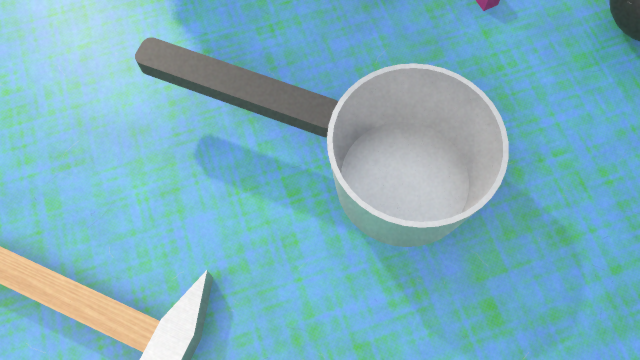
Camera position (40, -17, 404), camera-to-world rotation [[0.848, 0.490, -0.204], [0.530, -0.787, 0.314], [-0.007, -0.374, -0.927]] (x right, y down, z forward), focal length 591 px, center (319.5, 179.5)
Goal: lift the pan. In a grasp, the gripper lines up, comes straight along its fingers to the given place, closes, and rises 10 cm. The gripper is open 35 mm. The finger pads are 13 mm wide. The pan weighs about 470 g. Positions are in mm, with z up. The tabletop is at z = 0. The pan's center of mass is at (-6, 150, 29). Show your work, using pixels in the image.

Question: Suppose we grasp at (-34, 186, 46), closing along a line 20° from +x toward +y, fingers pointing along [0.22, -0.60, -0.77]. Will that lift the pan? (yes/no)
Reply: Open fingertips: (362, 85) and (412, 94)
Their height above the table: 46 mm
Way in: a finger hits the pan at (429, 65).
Answer: no
